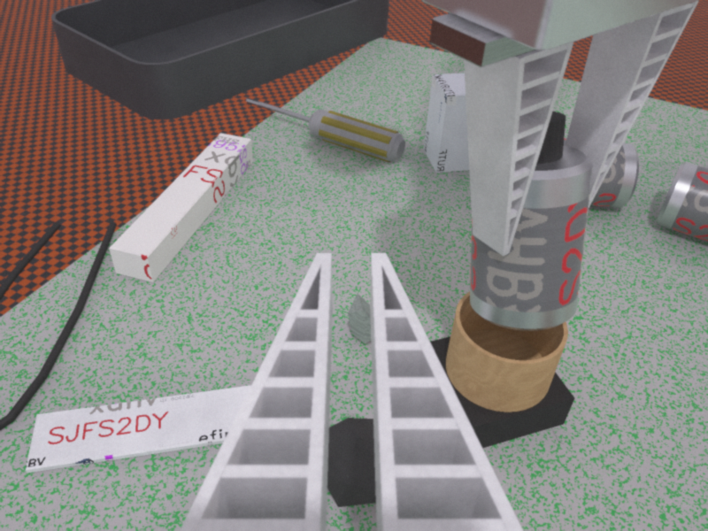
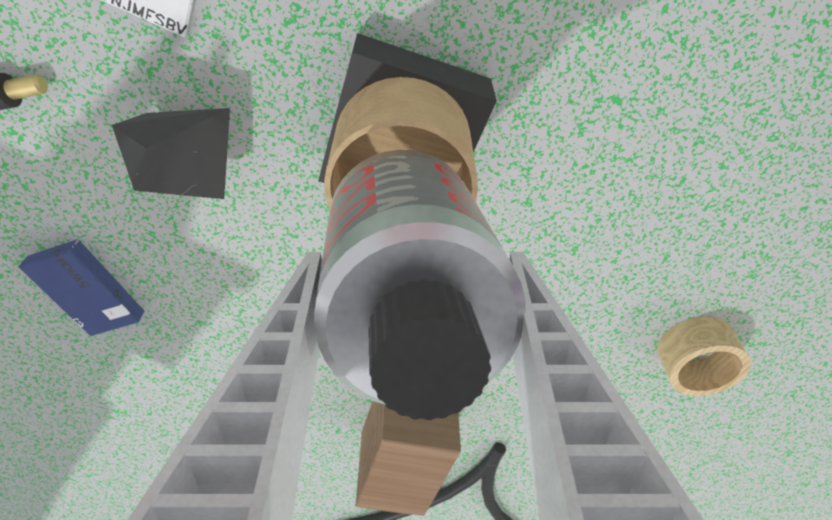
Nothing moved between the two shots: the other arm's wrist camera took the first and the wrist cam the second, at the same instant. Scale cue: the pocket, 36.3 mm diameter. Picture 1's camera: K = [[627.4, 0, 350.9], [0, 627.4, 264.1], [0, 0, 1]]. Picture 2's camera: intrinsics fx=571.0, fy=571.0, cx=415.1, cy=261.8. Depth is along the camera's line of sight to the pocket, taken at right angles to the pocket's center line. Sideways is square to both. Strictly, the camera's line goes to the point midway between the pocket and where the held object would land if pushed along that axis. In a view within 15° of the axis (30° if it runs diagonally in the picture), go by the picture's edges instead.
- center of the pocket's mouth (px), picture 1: [511, 321]
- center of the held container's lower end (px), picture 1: [522, 306]
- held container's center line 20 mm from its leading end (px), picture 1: [525, 253]
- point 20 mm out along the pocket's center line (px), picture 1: [523, 278]
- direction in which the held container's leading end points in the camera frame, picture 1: [0.06, 0.90, 0.43]
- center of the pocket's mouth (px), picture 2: [401, 191]
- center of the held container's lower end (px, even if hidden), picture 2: [401, 218]
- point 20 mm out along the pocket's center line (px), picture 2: [399, 238]
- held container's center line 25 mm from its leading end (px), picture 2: [409, 259]
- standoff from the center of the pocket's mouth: 9 mm
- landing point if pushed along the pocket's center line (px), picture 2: [402, 198]
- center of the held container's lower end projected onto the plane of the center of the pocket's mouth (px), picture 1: [516, 324]

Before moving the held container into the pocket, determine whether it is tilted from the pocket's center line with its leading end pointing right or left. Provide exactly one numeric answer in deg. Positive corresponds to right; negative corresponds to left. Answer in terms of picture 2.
-4

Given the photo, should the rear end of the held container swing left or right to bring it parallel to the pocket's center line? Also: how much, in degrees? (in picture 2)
left, 4°

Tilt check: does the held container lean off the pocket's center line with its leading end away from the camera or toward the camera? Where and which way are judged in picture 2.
away

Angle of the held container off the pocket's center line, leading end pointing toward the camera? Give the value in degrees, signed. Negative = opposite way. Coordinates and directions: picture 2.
-15

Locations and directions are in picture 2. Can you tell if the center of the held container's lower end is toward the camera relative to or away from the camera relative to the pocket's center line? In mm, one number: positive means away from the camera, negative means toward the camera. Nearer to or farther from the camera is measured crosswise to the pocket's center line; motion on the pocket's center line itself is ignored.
+2

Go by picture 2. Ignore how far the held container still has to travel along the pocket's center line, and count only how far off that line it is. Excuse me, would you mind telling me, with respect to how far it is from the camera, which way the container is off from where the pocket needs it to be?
Too far from the camera
